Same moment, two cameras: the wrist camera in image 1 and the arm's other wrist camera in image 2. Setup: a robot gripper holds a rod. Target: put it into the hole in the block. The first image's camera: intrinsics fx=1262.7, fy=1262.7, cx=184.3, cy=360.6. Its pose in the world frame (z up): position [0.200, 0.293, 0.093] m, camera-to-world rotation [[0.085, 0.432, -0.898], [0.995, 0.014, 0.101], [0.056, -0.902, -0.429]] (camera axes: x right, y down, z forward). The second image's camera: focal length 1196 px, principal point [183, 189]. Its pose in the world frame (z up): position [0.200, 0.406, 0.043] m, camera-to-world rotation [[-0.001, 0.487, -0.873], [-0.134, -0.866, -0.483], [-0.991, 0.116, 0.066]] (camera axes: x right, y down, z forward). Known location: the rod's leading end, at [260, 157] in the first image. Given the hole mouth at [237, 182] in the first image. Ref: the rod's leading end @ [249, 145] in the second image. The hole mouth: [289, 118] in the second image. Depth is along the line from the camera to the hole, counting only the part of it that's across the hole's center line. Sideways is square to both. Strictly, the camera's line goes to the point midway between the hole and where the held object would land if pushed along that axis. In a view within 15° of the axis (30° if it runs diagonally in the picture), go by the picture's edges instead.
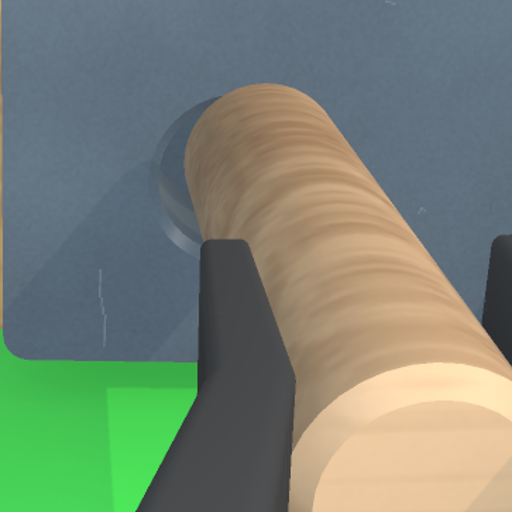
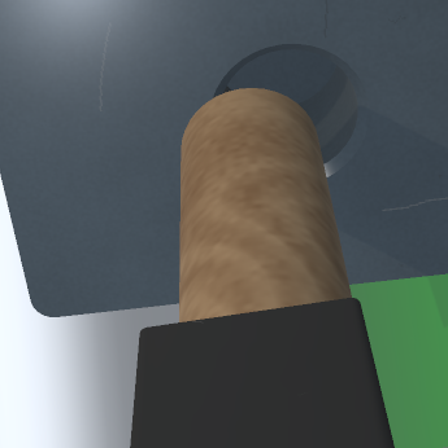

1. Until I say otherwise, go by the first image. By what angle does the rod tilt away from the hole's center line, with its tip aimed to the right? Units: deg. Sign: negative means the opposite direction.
0
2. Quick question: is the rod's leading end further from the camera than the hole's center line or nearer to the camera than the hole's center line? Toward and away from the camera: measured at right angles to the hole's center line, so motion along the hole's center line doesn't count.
Nearer
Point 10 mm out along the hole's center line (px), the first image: [245, 203]
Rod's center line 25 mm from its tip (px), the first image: [289, 217]
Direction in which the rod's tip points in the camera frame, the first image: [-0.08, -0.43, 0.90]
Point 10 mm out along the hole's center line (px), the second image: [294, 145]
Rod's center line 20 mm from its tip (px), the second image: [255, 208]
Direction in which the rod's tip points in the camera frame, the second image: [0.00, -0.49, 0.87]
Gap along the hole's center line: 10.7 mm
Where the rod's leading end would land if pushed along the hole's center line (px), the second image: [246, 115]
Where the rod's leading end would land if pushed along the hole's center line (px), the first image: [250, 136]
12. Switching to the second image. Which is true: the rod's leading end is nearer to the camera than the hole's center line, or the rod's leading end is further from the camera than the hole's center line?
Nearer
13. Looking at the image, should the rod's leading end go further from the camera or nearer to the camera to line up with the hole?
Further
